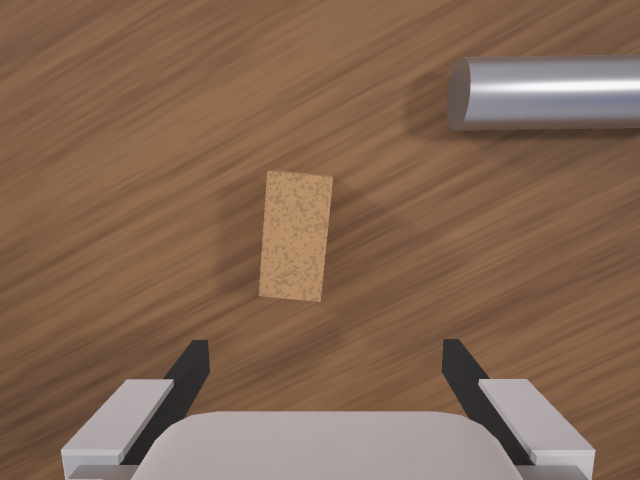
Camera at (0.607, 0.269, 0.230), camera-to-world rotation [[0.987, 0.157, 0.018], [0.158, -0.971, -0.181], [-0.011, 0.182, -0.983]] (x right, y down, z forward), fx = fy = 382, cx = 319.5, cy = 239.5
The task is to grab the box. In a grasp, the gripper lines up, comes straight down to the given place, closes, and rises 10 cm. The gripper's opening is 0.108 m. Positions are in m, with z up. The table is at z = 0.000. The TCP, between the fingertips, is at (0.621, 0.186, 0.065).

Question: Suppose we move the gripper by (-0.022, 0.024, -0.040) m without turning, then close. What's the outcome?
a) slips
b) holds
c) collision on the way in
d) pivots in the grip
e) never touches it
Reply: b
